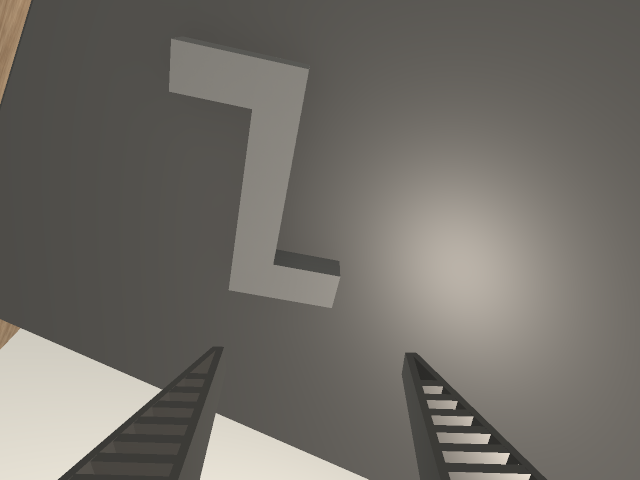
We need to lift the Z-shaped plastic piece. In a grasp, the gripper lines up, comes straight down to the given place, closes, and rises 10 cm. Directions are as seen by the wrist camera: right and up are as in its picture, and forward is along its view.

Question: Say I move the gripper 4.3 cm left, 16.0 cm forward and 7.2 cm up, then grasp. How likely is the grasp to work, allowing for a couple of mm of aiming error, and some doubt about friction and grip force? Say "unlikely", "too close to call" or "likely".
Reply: too close to call

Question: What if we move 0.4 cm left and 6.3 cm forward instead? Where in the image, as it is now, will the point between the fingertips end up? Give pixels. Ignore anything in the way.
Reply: [307, 320]

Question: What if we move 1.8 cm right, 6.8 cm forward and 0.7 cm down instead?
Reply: [356, 334]

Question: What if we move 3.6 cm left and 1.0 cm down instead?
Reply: [192, 394]

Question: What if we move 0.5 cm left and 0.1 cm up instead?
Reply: [295, 357]

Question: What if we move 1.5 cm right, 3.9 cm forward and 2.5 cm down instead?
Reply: [355, 396]

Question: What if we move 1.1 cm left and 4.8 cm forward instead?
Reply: [289, 327]

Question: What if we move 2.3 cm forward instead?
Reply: [315, 340]

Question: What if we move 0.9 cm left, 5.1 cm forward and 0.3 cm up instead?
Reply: [294, 317]
